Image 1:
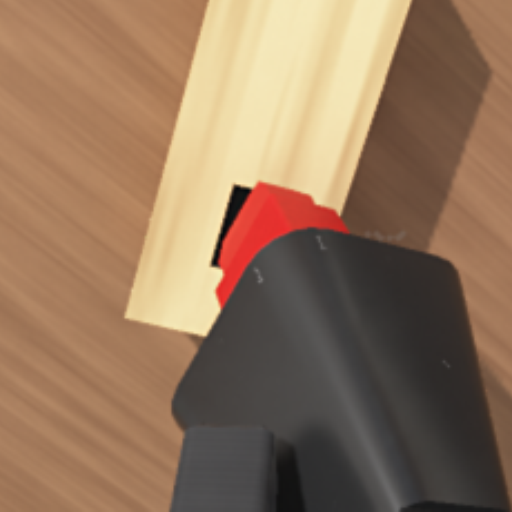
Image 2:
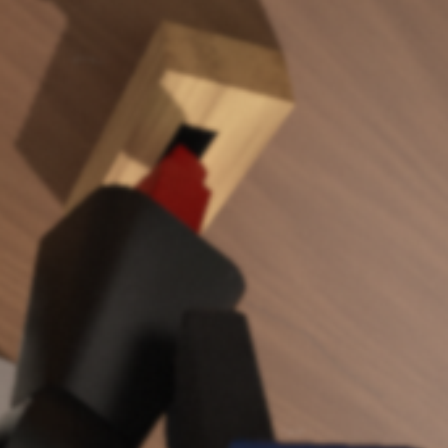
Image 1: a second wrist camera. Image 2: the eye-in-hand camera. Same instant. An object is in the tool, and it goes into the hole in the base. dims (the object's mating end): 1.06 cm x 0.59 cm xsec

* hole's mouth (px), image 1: (248, 232)
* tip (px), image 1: (258, 215)
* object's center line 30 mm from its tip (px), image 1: (354, 419)
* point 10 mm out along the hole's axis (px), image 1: (241, 286)
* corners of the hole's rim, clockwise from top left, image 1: (233, 183), (289, 196), (263, 279), (209, 266)
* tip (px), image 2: (176, 167)
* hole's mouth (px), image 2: (186, 149)
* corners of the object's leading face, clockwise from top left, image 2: (149, 171), (180, 145), (203, 163), (172, 189)
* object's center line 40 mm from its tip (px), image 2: (87, 389)
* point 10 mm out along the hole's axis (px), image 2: (191, 203)
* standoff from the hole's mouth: 1.2 mm
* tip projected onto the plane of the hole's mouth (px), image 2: (175, 161)
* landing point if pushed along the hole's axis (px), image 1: (259, 209)
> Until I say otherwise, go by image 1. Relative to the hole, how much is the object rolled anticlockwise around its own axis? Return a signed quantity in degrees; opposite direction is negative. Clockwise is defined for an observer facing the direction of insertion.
-13.0
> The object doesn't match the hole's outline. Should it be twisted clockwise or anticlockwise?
anticlockwise
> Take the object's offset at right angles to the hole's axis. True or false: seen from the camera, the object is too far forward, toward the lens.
True
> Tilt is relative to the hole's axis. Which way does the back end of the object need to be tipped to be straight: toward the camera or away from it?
The back end needs to be tipped toward the camera.
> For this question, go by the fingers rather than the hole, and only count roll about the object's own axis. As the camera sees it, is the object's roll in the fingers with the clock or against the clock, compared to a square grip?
with the clock
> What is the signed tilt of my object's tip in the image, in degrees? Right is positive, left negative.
-20.3°
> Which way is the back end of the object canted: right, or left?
It's canted right.
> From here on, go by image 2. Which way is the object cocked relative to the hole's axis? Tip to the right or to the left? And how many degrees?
right, 18.2 degrees
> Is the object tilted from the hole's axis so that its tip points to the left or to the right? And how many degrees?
right, 18.2 degrees
